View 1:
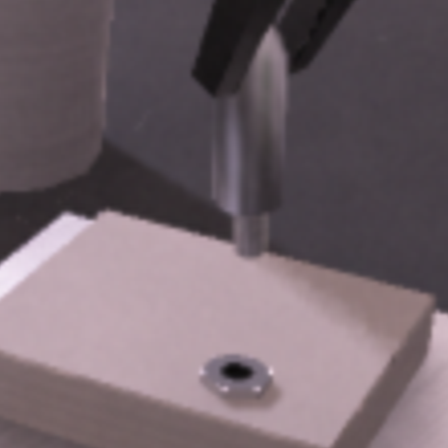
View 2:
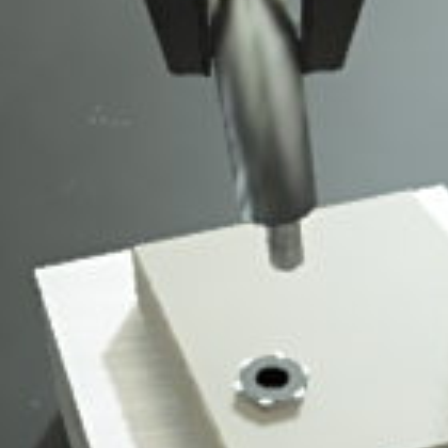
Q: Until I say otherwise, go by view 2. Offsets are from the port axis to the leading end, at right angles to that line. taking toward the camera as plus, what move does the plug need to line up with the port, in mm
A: +2 mm
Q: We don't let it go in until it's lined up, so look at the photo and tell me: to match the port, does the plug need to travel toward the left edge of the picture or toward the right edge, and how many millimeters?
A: Toward the left edge, 2 mm
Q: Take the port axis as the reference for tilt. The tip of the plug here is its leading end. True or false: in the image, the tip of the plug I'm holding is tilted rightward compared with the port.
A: True
